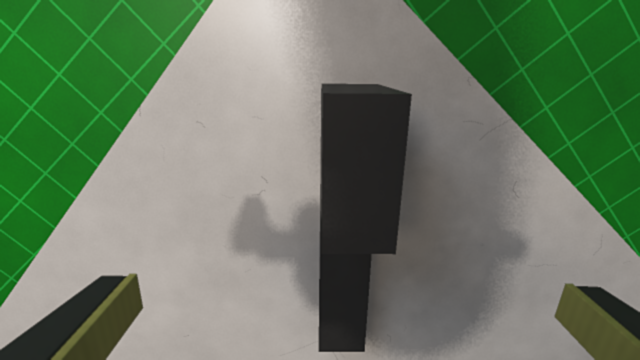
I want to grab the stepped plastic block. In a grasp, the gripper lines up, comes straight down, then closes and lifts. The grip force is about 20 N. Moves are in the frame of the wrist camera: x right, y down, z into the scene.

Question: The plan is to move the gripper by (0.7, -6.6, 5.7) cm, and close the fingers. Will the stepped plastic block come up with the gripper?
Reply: Yes

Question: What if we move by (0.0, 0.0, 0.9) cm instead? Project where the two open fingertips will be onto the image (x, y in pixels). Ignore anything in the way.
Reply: (158, 279) and (535, 288)

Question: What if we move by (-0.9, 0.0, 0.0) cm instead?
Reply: (106, 290) and (524, 299)
